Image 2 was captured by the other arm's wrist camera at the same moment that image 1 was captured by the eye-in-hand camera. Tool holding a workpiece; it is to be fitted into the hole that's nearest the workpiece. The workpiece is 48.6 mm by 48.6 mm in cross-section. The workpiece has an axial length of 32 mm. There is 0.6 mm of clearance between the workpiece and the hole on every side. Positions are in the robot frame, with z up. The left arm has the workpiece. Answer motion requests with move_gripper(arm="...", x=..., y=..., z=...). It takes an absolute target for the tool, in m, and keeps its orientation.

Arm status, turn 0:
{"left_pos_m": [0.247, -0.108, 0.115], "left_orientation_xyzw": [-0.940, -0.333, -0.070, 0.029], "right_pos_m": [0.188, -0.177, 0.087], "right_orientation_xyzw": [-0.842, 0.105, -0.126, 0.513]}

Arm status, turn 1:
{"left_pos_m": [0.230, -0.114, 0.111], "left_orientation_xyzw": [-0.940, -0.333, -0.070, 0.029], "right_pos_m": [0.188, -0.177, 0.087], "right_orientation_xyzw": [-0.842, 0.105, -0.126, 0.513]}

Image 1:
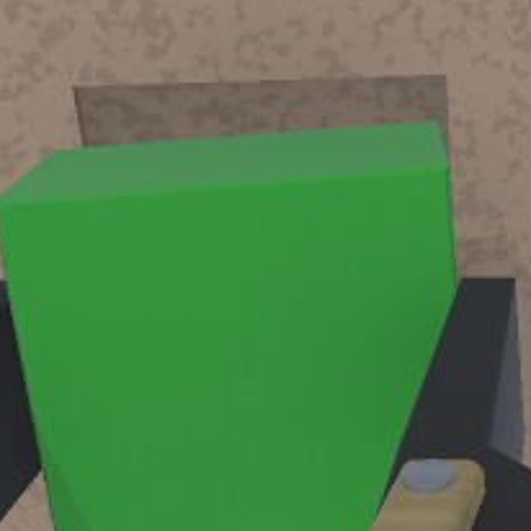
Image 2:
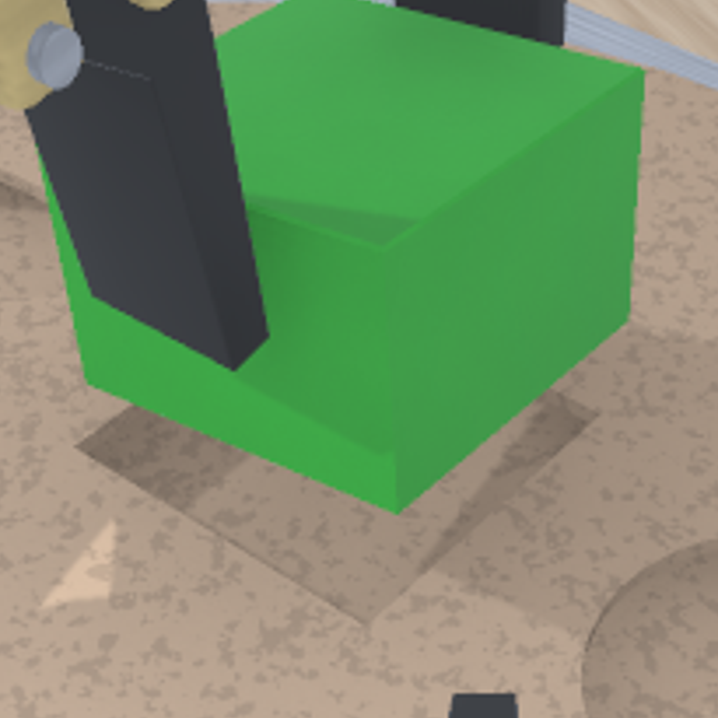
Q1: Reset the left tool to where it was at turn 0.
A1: move_gripper(arm="left", x=0.247, y=-0.108, z=0.115)
